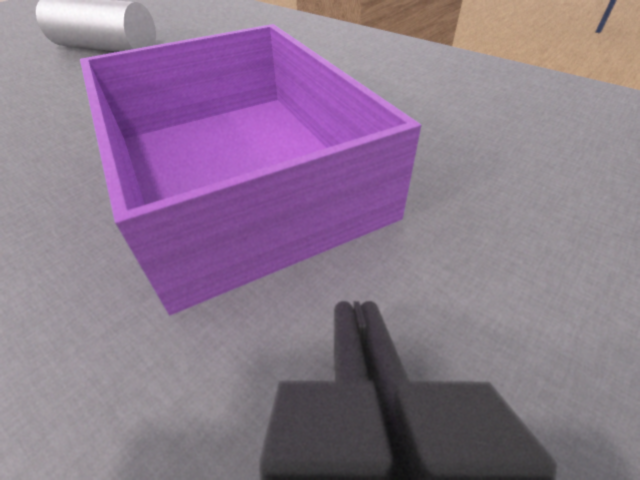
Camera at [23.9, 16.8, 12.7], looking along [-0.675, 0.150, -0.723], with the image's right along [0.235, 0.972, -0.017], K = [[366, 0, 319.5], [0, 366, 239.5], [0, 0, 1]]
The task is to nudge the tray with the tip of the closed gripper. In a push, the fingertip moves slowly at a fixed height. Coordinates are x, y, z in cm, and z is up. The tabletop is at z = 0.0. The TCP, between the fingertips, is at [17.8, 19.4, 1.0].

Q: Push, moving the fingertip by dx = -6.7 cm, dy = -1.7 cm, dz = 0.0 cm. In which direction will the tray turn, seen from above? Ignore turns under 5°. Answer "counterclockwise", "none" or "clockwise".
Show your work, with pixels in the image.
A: The push goes from [356, 333] to [279, 217].
In the image, it goes mostly up.
The center of mass is at [236, 147]. Projected to the push's height, it's at [238, 160].
The push's line passes through the center of mass.
Pushing up, through the center of mass, slides it with almost no turn.
Answer: none

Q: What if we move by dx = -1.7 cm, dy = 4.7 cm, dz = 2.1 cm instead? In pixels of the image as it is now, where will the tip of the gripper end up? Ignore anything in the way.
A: [468, 234]

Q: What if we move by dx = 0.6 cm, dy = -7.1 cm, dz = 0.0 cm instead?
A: [144, 398]
